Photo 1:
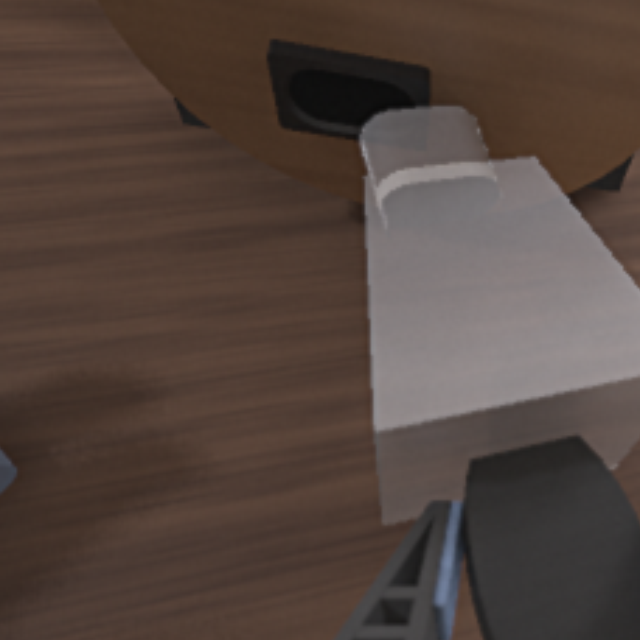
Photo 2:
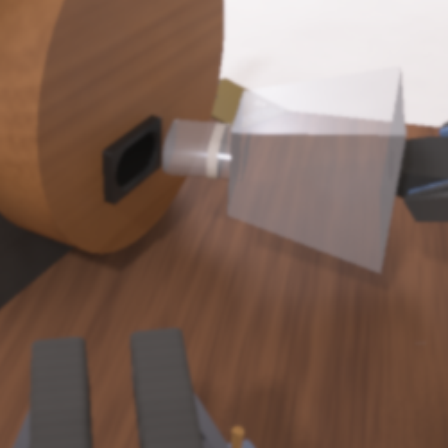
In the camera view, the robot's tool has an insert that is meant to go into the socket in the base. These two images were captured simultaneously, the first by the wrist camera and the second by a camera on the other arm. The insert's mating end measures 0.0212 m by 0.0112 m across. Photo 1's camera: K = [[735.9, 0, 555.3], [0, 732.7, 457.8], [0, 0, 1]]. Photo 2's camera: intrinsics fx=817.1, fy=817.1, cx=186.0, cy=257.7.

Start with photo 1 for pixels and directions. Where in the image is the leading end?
[418, 131]
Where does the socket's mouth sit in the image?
[352, 105]
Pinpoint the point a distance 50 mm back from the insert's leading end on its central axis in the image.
[497, 377]
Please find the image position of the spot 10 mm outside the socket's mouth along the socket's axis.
[345, 150]
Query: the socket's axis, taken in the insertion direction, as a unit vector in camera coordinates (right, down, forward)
[0.02, -0.94, 0.35]
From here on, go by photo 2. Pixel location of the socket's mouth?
[138, 160]
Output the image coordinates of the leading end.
[169, 146]
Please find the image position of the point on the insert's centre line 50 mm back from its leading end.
[342, 162]
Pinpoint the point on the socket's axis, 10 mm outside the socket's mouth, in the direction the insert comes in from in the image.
[168, 169]
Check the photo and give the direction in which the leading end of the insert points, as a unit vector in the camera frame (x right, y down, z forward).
[-0.98, -0.11, 0.14]
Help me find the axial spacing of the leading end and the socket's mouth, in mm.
3.4 mm
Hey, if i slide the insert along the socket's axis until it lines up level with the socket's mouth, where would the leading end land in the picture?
[160, 143]
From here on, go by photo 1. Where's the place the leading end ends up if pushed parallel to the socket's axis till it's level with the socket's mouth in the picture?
[420, 116]
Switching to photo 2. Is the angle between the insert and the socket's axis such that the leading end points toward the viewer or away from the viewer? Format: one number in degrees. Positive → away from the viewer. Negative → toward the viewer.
-16
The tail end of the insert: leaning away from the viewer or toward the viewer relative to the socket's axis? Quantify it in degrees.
Away, 16 degrees
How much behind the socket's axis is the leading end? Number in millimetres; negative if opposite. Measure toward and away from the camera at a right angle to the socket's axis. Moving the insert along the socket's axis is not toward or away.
10.0
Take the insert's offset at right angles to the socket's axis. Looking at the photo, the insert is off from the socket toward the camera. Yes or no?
No
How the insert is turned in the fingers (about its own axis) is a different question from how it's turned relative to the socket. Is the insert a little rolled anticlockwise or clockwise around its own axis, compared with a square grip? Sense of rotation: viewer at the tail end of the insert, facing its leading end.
Clockwise
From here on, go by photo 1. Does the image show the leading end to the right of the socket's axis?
Yes
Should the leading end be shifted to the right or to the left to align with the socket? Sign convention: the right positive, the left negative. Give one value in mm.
-11.9
